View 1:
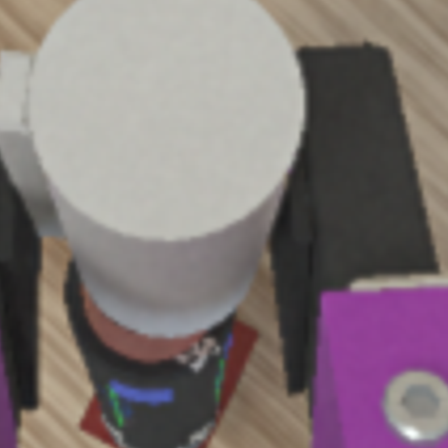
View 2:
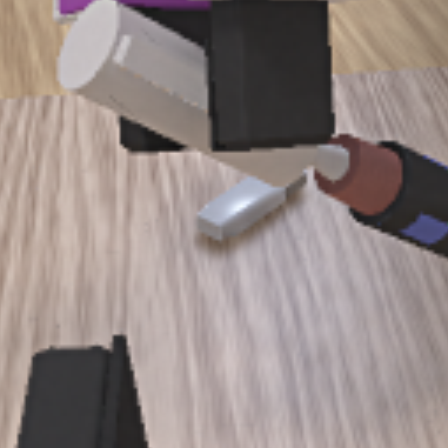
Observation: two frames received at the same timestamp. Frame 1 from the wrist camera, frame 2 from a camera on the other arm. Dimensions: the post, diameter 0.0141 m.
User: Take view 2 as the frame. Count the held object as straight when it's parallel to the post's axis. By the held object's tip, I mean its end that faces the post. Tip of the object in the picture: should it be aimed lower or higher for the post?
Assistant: higher
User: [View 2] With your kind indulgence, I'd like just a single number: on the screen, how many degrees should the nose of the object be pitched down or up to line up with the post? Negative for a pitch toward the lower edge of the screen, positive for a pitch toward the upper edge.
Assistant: +2.3°
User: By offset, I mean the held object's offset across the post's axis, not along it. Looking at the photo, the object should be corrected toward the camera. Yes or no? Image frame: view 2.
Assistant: Yes
